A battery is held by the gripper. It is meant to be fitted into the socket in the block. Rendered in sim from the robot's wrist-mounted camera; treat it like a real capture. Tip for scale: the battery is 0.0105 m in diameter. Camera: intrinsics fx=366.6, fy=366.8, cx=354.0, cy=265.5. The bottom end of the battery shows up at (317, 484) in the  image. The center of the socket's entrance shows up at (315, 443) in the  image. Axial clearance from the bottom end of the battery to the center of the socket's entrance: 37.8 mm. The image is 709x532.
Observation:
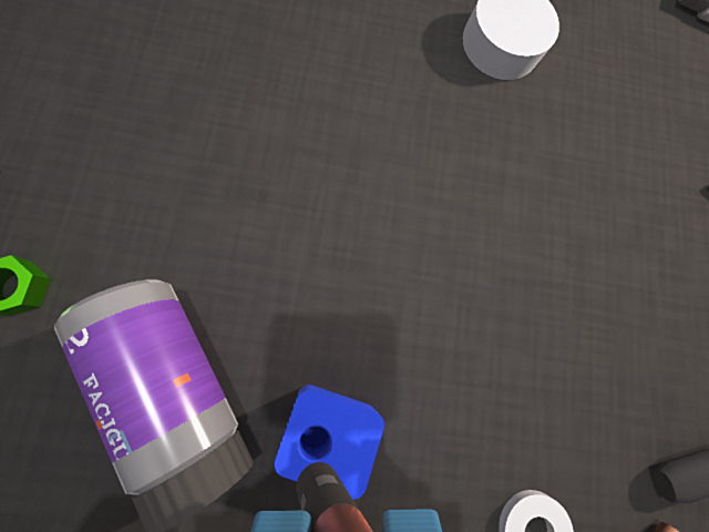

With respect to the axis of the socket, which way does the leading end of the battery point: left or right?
left
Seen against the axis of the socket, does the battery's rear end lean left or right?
right
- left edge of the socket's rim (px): (299, 444)
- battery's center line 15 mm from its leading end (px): (329, 511)
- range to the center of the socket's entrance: 14.3 cm
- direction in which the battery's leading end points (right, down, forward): [-0.26, 0.19, 0.95]
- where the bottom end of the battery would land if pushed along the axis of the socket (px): (315, 443)
